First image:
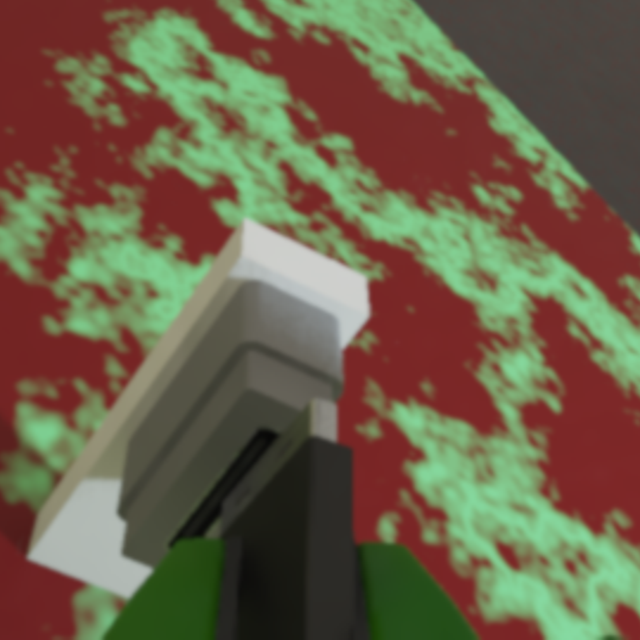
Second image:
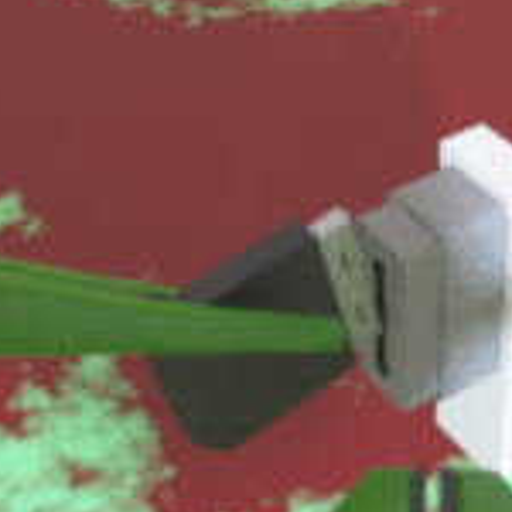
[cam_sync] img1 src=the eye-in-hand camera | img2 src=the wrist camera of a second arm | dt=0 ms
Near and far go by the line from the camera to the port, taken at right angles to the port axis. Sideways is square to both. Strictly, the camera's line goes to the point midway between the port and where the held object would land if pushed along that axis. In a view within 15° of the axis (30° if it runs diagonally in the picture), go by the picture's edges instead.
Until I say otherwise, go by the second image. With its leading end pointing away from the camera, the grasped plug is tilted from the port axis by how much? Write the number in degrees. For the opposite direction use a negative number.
-5
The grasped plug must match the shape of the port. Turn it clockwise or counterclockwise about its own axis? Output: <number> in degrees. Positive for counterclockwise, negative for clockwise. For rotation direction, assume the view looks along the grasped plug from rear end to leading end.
-4
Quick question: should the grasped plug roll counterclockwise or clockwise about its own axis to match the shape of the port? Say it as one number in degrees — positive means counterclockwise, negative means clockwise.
-4
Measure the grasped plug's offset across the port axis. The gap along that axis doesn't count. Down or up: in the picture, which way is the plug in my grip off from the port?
up
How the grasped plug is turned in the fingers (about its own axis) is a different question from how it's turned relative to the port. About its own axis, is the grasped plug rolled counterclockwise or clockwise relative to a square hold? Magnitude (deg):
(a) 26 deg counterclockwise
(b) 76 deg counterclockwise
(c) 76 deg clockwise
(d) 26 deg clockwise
d
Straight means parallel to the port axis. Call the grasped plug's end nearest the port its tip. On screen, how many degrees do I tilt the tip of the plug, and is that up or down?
8°, down
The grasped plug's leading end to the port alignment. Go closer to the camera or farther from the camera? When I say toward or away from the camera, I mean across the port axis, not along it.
Farther
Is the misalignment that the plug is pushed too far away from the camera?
No
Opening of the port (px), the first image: (223, 493)
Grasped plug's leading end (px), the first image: (277, 456)
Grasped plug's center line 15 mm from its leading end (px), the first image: (272, 543)
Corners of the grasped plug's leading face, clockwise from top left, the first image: (314, 395), (340, 404), (244, 511), (220, 503)
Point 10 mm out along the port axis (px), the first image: (219, 542)
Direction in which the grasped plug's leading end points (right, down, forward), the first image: [0.05, -0.61, 0.79]
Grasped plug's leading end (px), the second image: (361, 272)
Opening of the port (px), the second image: (380, 319)
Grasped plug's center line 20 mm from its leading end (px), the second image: (280, 326)
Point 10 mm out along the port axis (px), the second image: (341, 339)
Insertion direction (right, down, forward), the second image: [0.81, -0.29, 0.51]
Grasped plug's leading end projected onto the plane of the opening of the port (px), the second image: (381, 262)
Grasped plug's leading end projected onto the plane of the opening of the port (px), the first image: (277, 433)
